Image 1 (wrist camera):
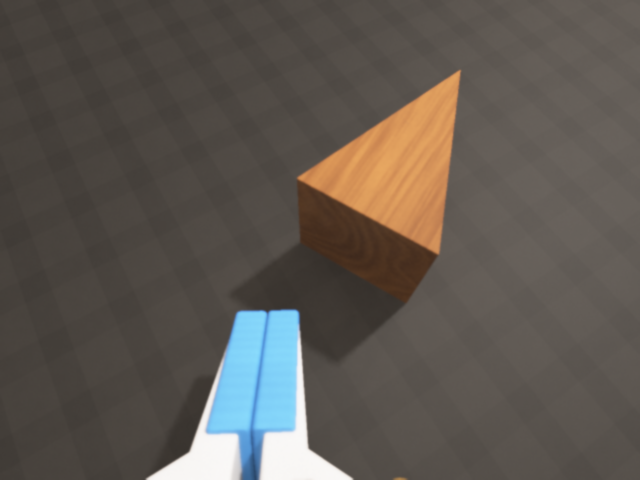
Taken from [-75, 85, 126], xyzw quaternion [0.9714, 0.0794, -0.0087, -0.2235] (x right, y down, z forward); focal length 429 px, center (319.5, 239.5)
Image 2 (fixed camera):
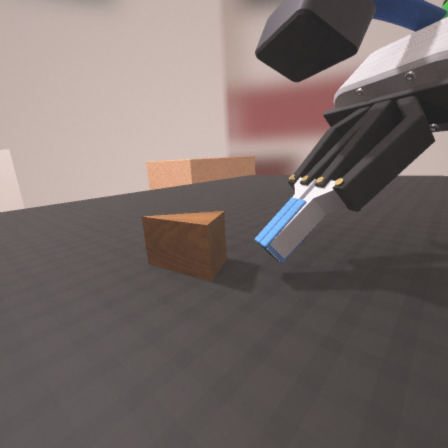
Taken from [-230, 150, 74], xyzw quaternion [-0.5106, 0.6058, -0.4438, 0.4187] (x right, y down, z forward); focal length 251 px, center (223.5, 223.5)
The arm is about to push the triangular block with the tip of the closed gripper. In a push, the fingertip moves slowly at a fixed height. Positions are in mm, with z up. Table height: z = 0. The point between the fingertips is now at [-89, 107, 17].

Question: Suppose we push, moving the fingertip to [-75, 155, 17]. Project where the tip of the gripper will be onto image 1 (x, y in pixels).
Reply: [350, 190]

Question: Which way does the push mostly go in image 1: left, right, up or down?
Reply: up

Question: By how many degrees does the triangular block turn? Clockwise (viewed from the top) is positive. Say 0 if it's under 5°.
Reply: 29
